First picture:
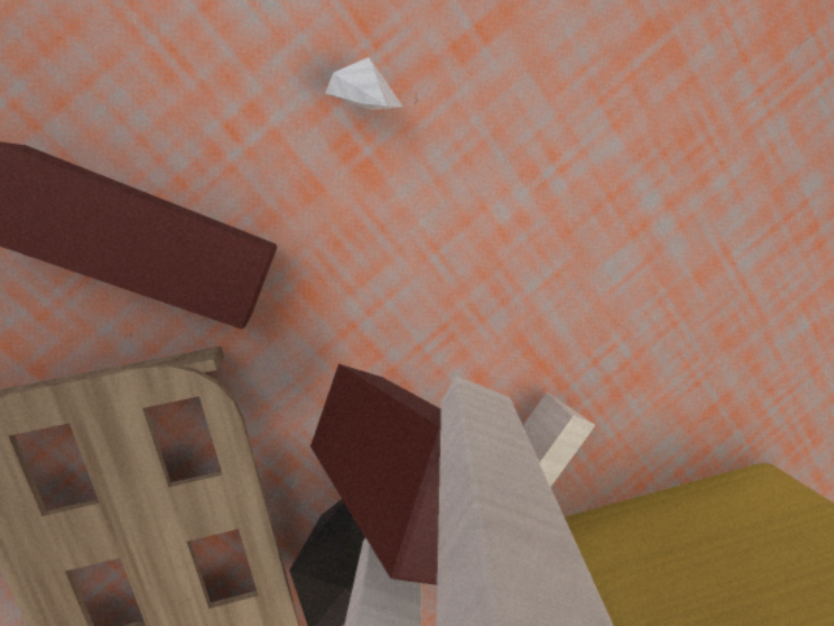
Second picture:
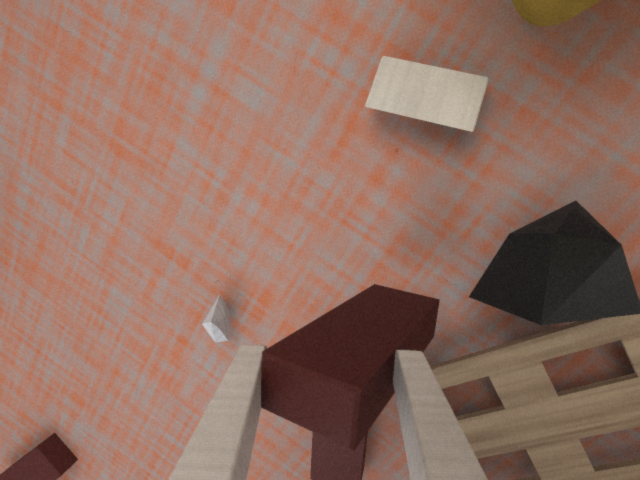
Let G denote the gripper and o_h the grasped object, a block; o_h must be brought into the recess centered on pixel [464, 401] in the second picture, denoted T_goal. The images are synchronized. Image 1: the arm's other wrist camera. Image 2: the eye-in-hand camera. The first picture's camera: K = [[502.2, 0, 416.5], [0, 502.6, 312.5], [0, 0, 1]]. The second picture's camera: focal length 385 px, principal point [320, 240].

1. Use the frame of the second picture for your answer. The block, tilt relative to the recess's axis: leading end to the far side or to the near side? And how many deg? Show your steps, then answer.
Leading end at [404, 308]
50 mm back along its center line: [335, 371]
If it were straight, that would be at [387, 413]
The difference has a component of 30.2 px to the near side
At about 3.95 px/mm, that's 30.2 / 3.95 = 7.6 mm
Its back end leans asin(7.6 / 50) = 9° that way, so its leading end points to the far side
Answer: Far side, 9 degrees
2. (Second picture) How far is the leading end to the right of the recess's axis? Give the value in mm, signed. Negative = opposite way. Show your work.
Leading end at [404, 308], recess at [464, 401]
Gap along the axis ≈ 6.1 mm
Pushed straight in, it lands at [405, 301]
Its miss has a component of 58.3 px left
Scale that way ≈ 2.96 px/mm
Offset = 58.3 / 2.96 = 19.7 mm
Answer: -19.7
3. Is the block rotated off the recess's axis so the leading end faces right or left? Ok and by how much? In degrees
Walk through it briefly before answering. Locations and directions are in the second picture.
Leading end at [404, 308]
50 mm back along its center line: [335, 371]
If it were straight, that would be at [387, 413]
The difference has a component of 52.2 px left
At about 4.58 px/mm, that's 52.2 / 4.58 = 11.4 mm
Its back end leans asin(11.4 / 50) = 13° that way, so its leading end points right
Answer: Right, 13 degrees
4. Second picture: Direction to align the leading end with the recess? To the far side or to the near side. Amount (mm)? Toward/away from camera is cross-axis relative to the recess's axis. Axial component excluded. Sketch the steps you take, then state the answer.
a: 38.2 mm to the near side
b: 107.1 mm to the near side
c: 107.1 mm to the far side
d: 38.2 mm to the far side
The second picture: leading end at [404, 308], recess at [464, 401]
The first picture: leading end at [346, 410], recess at [183, 442]
Let g be the gap along the axis, d the offset away from the second picture's camera, and s the offset to the right in the second picture
s ≈ -19.7 mm
In the second picture it looks -27.9 mm out along the axis: 0.61 g + 0.79 d + 0.08 s = -27.9
In the first picture it looks 32.1 mm across the axis (right is positive): -0.97 d + 0.25 s = 32.1
Solving: g = 6.3 mm, d = -38.2 mm
Answer: d
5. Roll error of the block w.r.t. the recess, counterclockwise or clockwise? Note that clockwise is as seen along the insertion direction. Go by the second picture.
Clockwise
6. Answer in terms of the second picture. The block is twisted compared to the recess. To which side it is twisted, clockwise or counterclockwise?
Clockwise
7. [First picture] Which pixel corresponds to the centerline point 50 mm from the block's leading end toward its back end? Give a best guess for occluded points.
[420, 479]
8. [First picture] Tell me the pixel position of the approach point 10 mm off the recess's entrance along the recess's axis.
[172, 462]
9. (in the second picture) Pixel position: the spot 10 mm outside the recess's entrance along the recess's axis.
[466, 421]
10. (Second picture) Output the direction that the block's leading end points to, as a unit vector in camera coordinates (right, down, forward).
[0.49, -0.12, 0.86]
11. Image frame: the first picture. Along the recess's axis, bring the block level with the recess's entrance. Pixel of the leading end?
[345, 400]
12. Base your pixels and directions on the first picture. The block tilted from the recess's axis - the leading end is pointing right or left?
Left
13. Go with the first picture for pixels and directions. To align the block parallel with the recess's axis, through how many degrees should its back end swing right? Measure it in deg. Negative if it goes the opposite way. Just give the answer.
-9
